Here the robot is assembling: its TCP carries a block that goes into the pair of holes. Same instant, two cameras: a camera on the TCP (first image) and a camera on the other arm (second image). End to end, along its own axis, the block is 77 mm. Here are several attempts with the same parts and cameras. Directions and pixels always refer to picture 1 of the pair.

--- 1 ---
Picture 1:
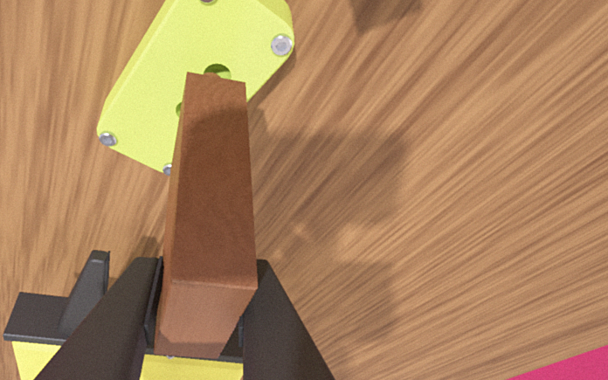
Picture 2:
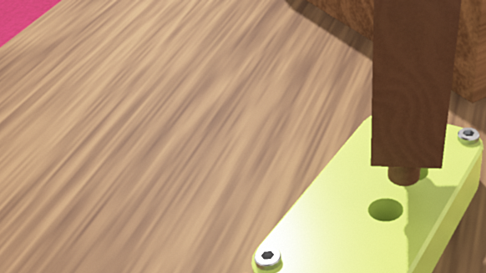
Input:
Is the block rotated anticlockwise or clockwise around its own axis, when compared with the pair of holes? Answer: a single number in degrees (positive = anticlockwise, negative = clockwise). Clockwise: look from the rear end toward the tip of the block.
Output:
23
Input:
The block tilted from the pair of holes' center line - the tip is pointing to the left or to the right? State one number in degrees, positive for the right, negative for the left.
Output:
-2
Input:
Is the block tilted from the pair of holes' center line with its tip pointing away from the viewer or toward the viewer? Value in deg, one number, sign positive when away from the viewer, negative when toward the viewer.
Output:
0

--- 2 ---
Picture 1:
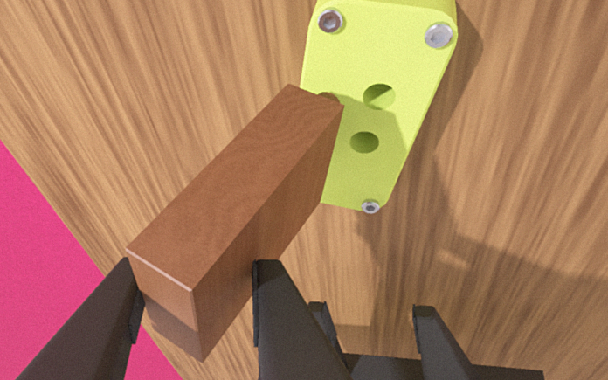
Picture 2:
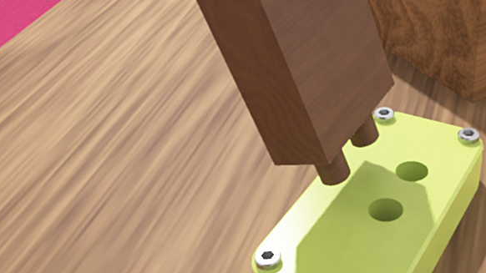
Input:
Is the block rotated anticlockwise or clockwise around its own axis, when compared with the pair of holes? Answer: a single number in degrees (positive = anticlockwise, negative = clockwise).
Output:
0
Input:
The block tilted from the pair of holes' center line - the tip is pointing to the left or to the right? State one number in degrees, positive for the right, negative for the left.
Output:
19

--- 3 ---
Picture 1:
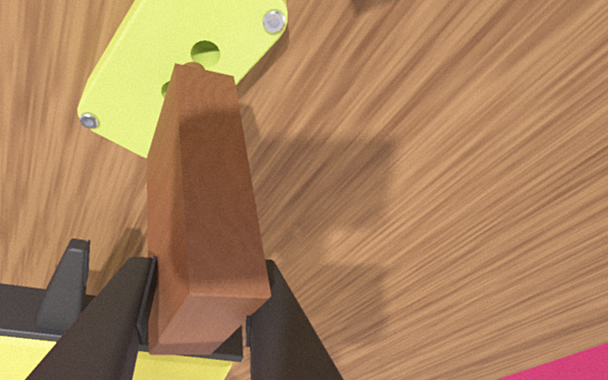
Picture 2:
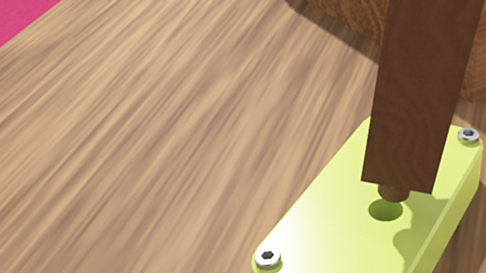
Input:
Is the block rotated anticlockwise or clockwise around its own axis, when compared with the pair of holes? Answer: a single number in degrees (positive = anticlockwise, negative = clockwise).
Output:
18
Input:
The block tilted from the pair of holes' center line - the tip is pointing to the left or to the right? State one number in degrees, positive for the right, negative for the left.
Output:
-8
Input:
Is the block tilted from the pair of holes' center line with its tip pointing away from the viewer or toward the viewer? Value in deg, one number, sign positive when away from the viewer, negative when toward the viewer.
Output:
-4
